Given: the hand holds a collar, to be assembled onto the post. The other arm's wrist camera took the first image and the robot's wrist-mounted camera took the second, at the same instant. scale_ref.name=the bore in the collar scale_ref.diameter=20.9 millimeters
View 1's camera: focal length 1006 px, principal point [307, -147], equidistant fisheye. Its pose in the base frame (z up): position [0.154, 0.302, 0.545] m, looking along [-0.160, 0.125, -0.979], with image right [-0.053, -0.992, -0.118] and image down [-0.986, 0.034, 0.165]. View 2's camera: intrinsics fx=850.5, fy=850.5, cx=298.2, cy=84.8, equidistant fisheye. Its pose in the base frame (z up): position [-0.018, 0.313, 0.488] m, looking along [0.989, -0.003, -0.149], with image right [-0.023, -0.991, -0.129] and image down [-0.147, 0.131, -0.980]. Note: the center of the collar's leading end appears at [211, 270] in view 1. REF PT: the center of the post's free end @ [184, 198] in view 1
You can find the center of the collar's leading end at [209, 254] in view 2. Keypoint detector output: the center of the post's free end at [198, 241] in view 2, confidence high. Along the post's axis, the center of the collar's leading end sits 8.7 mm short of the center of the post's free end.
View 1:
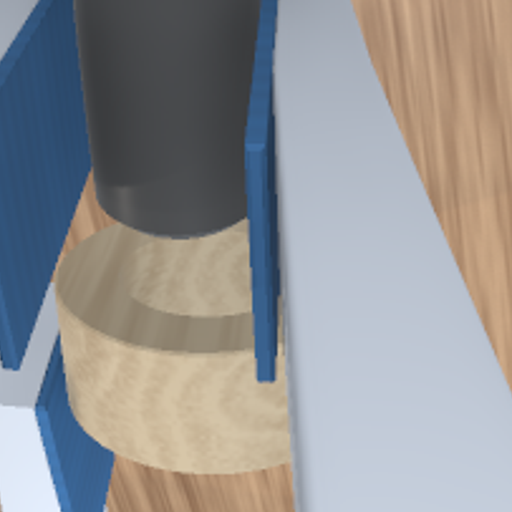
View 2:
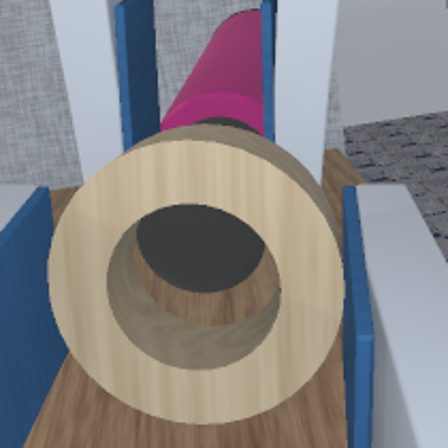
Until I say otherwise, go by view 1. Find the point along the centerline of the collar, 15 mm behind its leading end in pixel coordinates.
[217, 376]

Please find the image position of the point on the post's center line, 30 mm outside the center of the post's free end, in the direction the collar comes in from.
[202, 386]

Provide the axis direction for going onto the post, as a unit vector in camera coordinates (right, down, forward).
[-0.01, -0.97, -0.26]

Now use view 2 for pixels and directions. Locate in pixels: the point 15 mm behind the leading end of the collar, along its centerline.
[193, 287]

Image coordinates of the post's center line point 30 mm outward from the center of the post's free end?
[166, 349]

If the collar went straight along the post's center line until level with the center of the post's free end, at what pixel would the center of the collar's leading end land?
[215, 228]

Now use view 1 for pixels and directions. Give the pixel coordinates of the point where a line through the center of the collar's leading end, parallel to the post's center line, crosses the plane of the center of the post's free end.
[206, 208]

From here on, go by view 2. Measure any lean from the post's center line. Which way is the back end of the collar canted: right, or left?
It's canted left.

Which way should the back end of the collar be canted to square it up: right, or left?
It should be canted right.

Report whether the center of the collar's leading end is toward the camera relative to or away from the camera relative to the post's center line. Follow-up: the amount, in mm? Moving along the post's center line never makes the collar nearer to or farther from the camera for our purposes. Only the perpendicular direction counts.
Toward, 2.7 mm

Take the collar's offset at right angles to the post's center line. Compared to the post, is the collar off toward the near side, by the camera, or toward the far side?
Toward the near side, 2.7 mm.

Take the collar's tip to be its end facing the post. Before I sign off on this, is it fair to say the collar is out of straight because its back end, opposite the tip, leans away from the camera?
No

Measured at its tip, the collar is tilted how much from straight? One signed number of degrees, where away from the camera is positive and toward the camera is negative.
+10°

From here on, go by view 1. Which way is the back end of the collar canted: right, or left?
It's canted left.

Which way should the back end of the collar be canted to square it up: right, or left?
It should be canted right.
